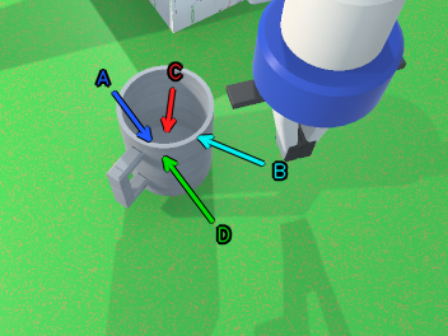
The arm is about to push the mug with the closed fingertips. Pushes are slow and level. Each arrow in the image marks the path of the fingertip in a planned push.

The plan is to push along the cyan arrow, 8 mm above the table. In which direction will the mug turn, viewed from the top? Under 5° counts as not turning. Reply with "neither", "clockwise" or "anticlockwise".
anticlockwise
